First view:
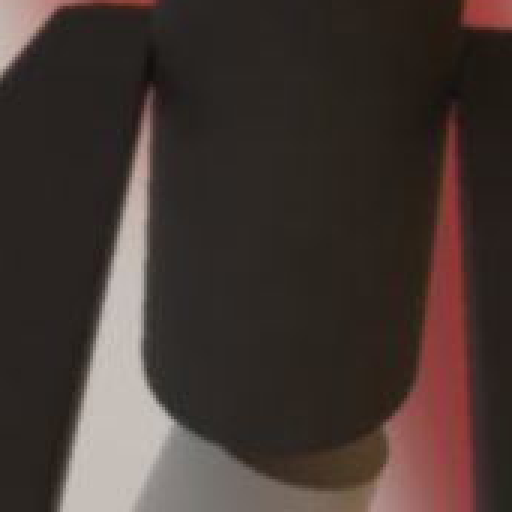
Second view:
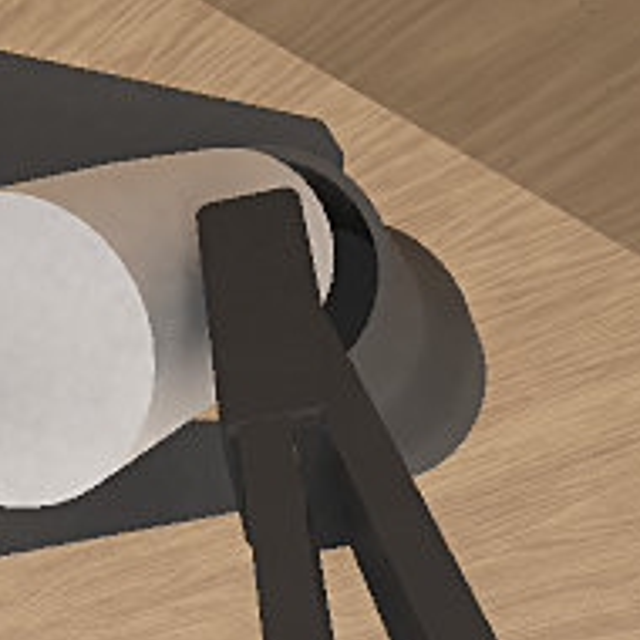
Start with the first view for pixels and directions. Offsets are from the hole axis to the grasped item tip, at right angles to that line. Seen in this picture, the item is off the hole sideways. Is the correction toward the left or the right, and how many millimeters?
Toward the left, 1.3 mm
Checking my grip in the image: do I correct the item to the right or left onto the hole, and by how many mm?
Left, 1.3 mm
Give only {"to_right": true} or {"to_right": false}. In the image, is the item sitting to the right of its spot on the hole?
{"to_right": true}
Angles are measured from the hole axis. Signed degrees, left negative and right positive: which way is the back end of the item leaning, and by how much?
-16°
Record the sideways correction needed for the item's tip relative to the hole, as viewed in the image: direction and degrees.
Left, 16°
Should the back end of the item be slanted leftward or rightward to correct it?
It should be slanted rightward.
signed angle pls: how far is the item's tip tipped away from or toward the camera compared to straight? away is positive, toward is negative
+13°
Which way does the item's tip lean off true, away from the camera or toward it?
Away
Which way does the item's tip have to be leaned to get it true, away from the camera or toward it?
Toward
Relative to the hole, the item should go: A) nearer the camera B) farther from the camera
B
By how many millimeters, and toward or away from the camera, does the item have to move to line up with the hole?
1.5 mm away from the camera.
